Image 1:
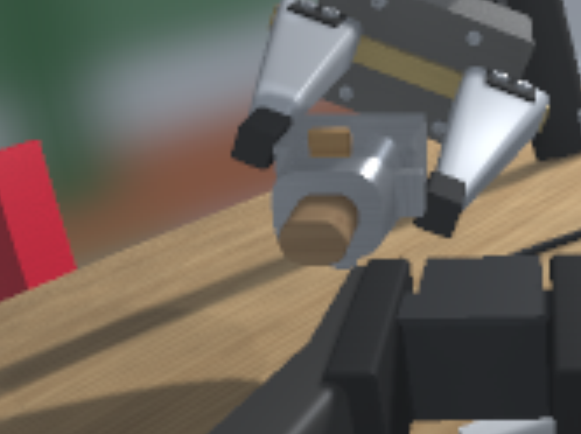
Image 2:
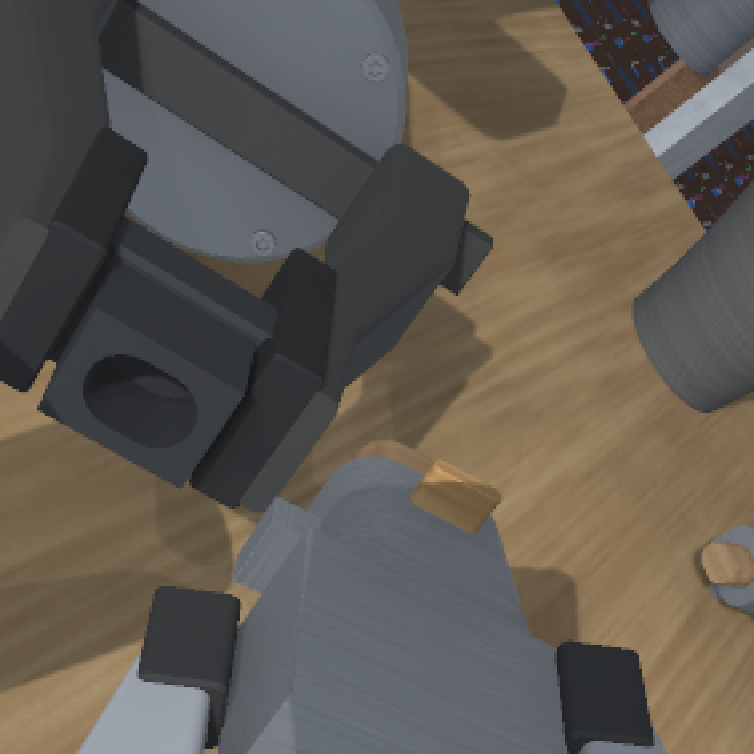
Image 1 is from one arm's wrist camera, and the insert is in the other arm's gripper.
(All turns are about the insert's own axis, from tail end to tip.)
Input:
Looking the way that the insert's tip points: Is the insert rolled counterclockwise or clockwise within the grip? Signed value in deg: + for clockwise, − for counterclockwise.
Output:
21

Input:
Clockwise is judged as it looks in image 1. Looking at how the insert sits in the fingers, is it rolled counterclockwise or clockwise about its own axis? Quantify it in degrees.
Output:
21° counterclockwise

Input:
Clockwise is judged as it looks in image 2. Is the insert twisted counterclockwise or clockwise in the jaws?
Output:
clockwise

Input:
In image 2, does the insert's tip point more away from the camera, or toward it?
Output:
away
